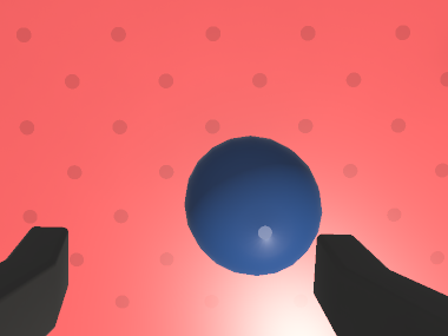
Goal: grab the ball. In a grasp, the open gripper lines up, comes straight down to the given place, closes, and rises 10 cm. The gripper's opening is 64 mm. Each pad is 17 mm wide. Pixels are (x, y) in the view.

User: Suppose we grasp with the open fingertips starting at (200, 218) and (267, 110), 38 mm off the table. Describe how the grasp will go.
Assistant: A finger hits the ball on the way in.
